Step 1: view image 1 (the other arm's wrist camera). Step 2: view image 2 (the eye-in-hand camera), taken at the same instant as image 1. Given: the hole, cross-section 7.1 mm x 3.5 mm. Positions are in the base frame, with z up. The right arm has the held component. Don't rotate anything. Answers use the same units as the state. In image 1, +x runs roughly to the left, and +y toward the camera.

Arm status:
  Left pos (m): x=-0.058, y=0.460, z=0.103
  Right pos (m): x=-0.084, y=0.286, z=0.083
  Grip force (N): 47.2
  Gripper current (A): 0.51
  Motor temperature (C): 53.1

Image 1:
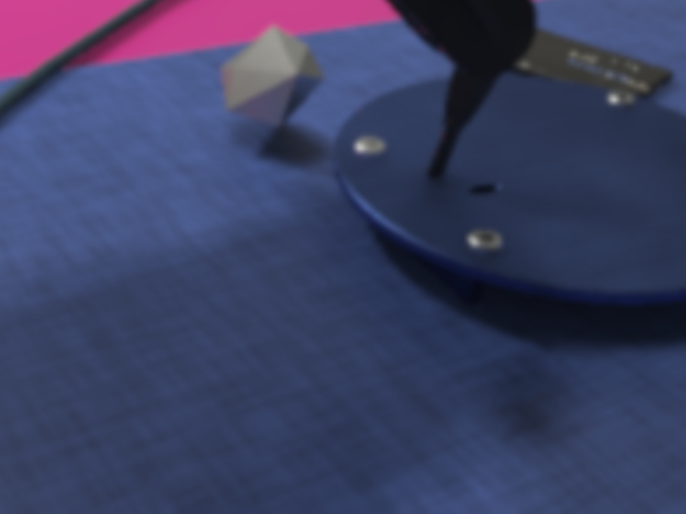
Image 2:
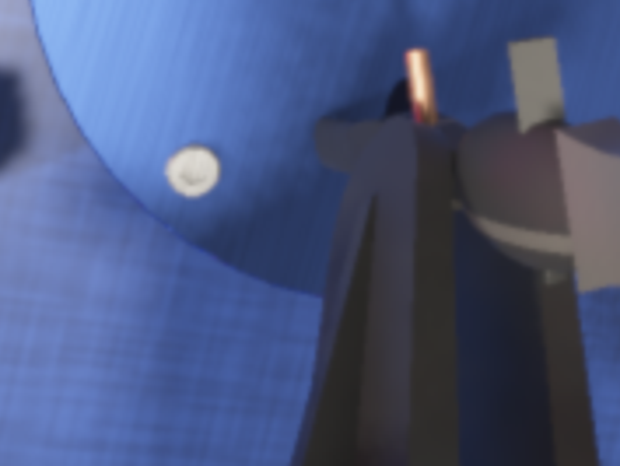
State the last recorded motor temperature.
53.1 C
